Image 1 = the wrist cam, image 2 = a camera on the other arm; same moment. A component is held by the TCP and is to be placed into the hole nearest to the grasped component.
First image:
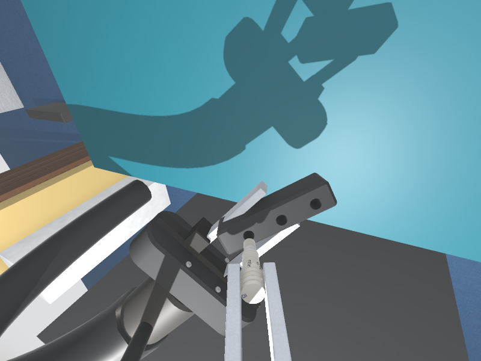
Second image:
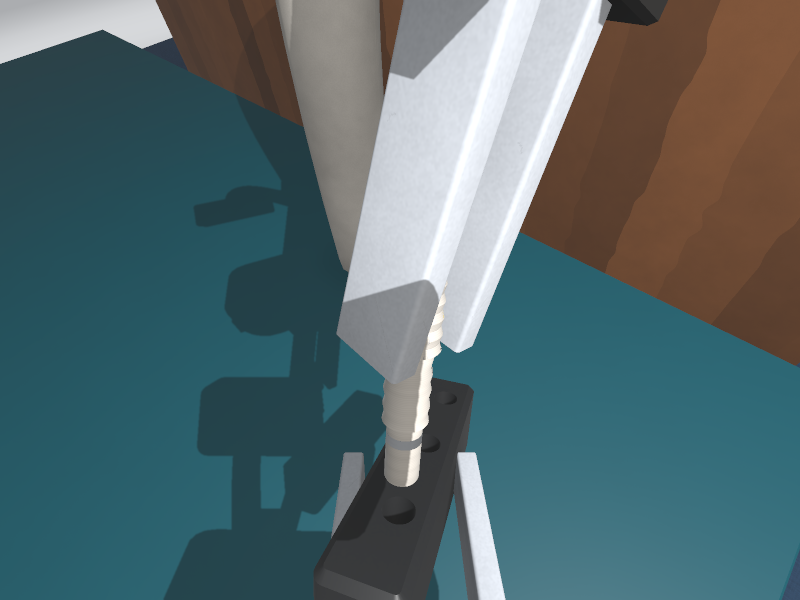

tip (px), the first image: (249, 243)
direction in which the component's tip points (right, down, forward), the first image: [0.00, -0.26, 0.96]
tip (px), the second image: (401, 474)
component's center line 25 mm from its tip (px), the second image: (407, 384)
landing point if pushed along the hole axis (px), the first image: (248, 235)
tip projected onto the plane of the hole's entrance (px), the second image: (398, 509)
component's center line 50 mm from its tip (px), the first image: (253, 292)
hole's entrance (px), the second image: (398, 510)
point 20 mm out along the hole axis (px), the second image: (403, 444)
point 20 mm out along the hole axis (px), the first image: (249, 249)
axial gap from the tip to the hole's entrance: 11 mm
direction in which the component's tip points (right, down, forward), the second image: [-0.05, 0.94, 0.33]
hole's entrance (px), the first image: (248, 235)
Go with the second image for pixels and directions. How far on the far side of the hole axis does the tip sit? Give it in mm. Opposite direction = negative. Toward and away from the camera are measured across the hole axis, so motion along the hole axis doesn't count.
0
